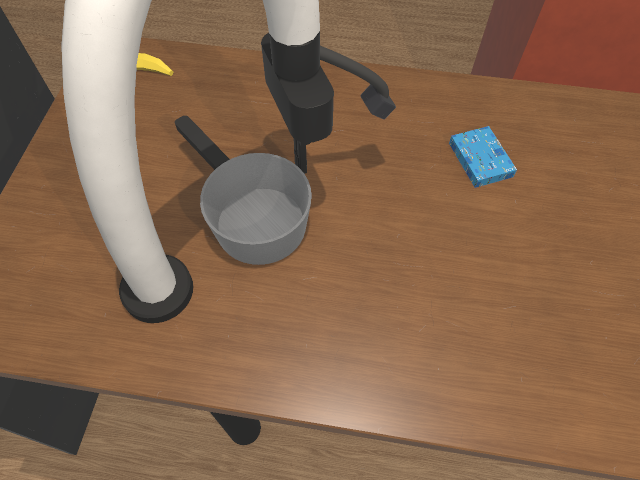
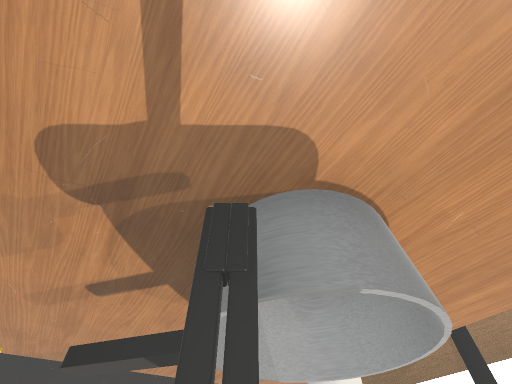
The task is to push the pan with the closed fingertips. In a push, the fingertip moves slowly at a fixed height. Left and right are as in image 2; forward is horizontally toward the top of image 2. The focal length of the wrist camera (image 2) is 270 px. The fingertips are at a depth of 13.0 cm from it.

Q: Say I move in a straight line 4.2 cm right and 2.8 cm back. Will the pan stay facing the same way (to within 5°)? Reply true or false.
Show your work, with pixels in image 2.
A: The push goes from (231, 211) to (310, 246).
In image 2, it goes mostly right.
The center of mass is at (296, 283). Projected to the push's height, it's at (298, 292).
The push's line passes above the center of mass.
Pushing right, above the center of mass, turns it clockwise.
Answer: false
